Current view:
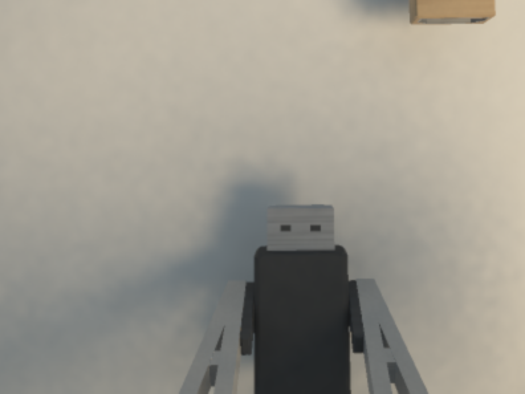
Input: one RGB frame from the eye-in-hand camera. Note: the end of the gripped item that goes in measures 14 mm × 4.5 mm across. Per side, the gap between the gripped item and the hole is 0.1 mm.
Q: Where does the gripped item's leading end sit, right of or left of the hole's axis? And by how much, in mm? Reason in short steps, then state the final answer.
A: Tip at (300, 205), hole at (451, 20)
Gap along the axis ≈ 39.8 mm
Pushed straight in, it lands at (297, 23)
Its miss has a component of 153.8 px left
Scale that way ≈ 4.54 px/mm
Offset = 153.8 / 4.54 = 33.9 mm
=> 33.9 mm left
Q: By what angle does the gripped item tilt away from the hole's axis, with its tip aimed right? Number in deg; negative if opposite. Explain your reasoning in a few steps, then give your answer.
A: Tip at (300, 205)
30 mm back along its center line: (302, 354)
If it were straight, that would be at (302, 354)
The difference has a component of 0.2 px left
At about 4.79 px/mm, that's 0.2 / 4.79 = 0.0 mm
Its rear end leans asin(0.0 / 30) = 0° that way
=> 0
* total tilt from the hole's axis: 0°
